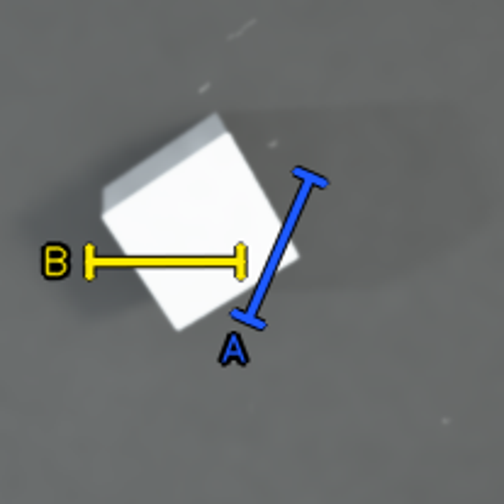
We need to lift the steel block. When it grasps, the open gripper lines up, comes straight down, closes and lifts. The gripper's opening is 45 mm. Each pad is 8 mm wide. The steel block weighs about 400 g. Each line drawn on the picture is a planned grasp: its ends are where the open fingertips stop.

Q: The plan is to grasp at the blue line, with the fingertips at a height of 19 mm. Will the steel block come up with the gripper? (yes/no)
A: no
